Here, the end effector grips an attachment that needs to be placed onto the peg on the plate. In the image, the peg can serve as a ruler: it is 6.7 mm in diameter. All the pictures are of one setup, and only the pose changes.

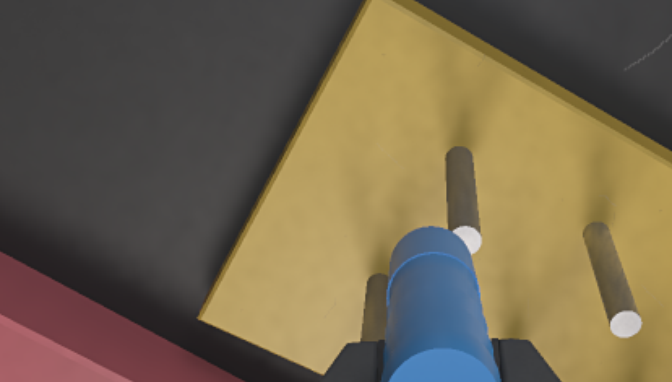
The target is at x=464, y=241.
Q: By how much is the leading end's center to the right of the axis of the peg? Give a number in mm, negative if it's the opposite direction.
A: -6.8
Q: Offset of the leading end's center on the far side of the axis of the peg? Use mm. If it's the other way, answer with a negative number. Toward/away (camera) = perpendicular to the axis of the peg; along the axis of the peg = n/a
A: -0.3
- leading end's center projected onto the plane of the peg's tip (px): x=431, y=240
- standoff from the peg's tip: 10.6 mm

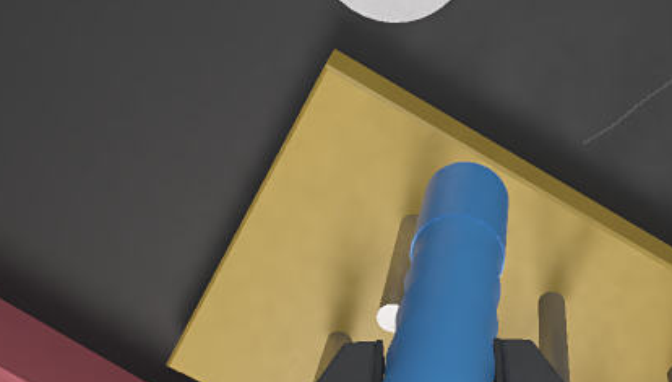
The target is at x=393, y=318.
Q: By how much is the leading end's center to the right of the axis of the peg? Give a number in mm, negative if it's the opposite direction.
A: 9.8
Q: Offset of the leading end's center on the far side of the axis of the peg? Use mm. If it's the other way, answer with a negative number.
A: -30.5
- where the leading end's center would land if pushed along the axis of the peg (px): x=467, y=193
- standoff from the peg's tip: 3.4 mm

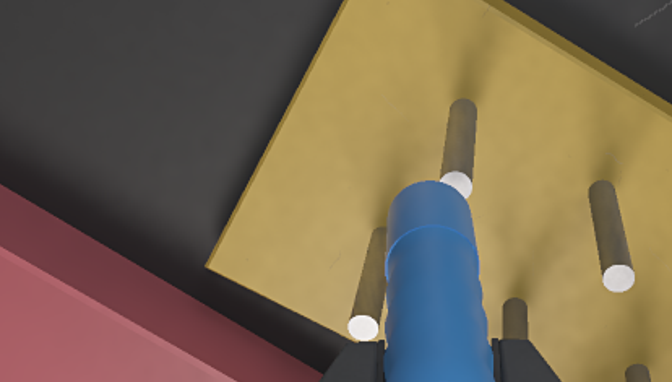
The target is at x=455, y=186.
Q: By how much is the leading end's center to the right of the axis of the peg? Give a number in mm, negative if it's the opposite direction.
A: -4.2
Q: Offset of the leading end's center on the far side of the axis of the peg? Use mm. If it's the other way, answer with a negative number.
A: 0.7
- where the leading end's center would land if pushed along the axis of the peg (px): x=434, y=187
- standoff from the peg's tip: 14.3 mm
